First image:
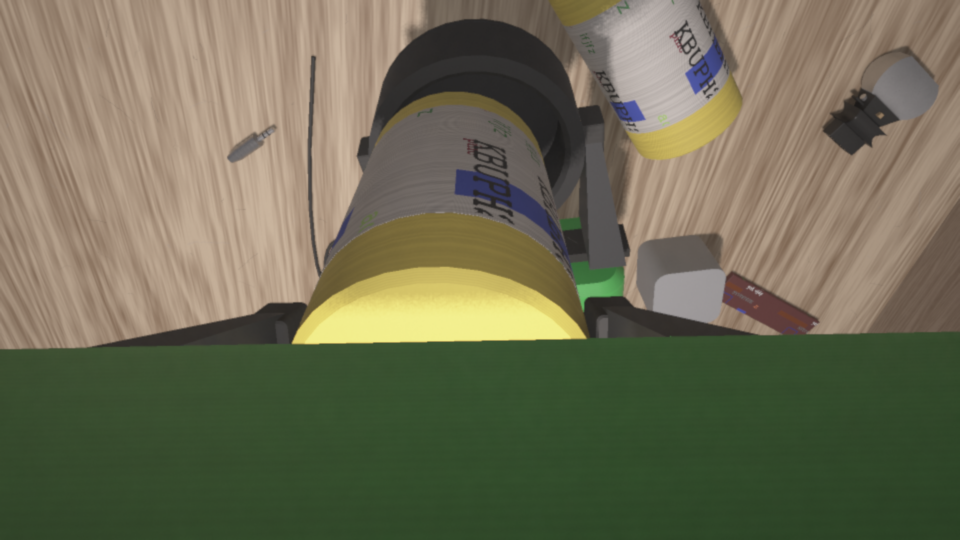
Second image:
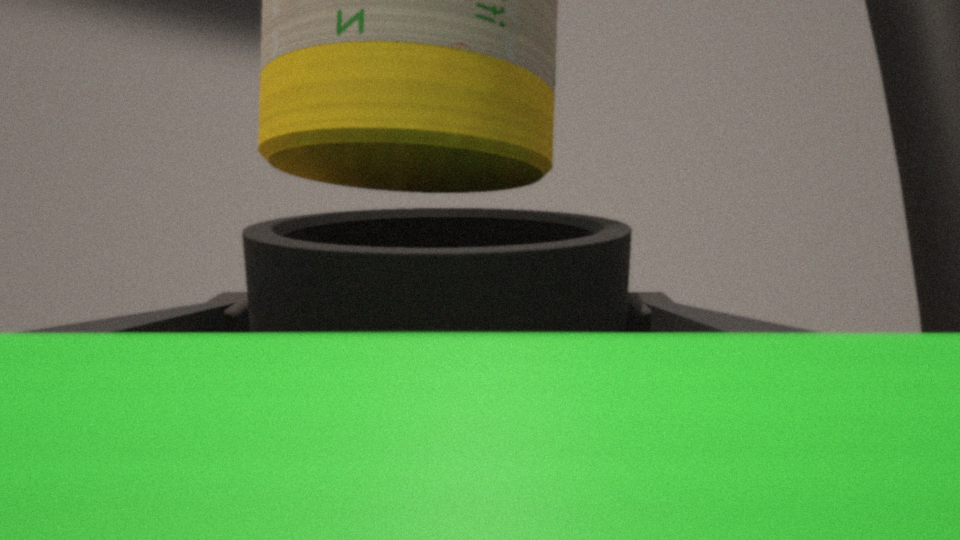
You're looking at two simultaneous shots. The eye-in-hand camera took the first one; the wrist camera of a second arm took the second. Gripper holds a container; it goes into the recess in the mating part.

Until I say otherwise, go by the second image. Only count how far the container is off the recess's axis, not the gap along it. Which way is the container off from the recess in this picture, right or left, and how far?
Left, 7.0 mm

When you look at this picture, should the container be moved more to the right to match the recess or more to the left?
right

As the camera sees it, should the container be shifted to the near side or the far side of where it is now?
the near side

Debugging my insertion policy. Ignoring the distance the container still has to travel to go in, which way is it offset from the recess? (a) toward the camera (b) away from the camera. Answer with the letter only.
b

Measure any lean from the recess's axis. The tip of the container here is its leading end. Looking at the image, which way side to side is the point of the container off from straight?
Left

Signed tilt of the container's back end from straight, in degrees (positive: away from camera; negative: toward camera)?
+11°
